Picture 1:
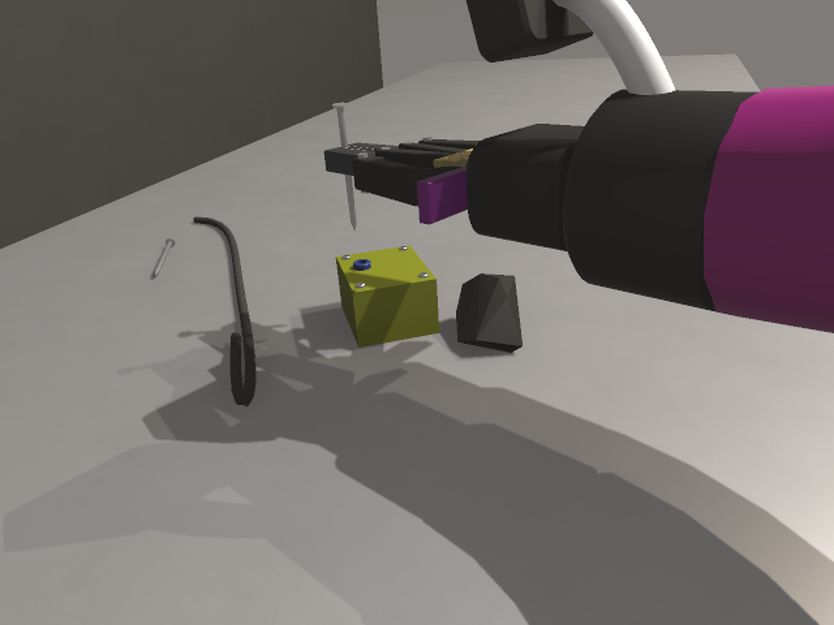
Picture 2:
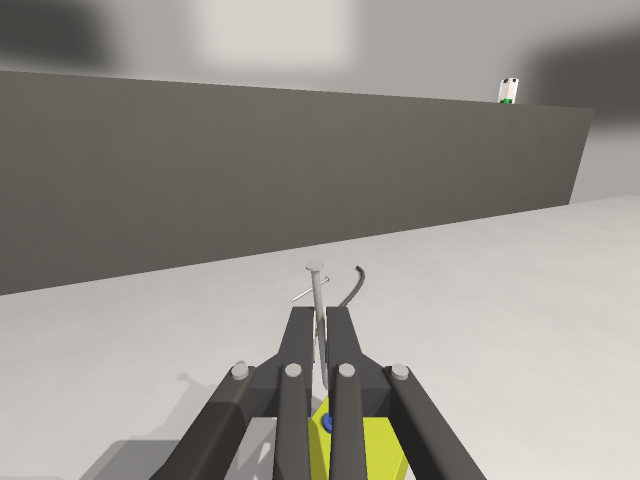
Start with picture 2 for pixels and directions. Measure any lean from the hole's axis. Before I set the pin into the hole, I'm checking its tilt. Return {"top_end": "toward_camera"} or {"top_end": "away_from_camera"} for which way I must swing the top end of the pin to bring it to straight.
{"top_end": "away_from_camera"}

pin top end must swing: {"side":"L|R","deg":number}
{"side":"R","deg":3}

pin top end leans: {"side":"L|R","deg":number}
{"side":"L","deg":3}

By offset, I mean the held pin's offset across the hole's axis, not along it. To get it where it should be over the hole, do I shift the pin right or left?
right
